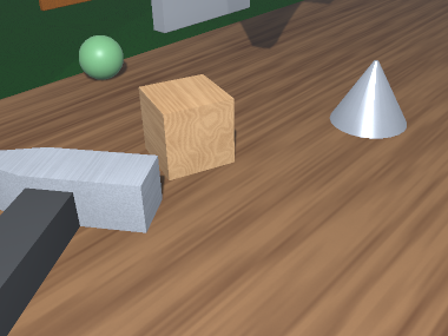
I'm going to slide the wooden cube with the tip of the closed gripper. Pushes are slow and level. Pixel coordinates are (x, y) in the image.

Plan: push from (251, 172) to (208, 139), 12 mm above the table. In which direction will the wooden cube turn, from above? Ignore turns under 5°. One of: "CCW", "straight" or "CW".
CCW
